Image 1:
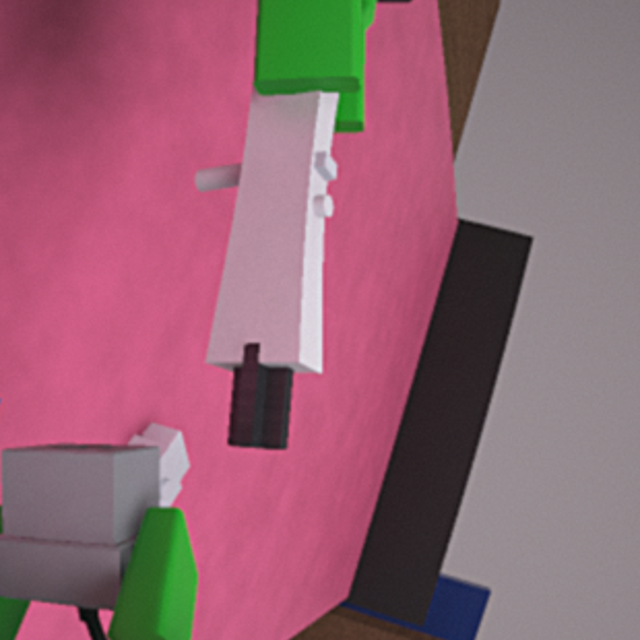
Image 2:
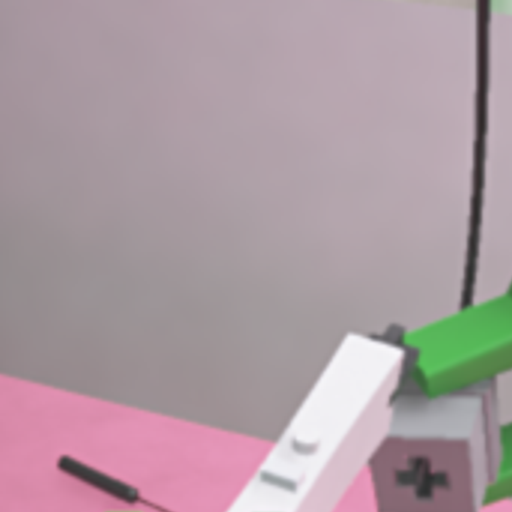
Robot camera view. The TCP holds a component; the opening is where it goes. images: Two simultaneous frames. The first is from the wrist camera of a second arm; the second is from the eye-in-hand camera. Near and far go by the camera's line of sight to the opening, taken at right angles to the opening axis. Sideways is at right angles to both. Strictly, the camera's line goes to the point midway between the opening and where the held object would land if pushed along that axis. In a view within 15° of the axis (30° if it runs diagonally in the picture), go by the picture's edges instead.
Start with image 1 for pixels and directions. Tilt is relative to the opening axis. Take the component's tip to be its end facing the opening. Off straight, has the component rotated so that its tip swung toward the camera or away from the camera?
Toward the camera
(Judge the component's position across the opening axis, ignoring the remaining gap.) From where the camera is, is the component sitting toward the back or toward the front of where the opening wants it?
front
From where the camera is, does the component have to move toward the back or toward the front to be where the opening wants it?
back
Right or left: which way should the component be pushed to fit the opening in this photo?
It should be pushed to the left.
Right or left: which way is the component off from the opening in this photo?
It's off to the right.
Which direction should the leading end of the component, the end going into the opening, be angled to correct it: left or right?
right
